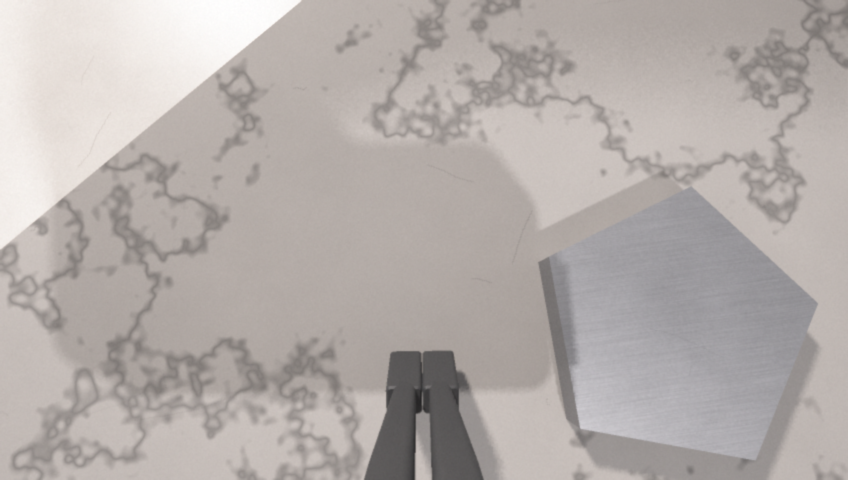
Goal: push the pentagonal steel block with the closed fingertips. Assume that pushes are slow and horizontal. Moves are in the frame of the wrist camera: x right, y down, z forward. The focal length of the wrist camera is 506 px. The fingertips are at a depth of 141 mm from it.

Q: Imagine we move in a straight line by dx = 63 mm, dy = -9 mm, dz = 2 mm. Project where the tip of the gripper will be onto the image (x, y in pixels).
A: (646, 330)

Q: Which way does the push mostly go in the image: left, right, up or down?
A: right

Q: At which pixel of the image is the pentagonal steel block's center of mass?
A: (667, 323)

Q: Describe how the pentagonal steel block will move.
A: It slides along with almost no turn.

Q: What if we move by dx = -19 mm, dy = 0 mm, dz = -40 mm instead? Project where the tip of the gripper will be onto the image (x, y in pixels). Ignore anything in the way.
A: (327, 410)

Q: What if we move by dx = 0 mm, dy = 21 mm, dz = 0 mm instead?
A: (423, 438)
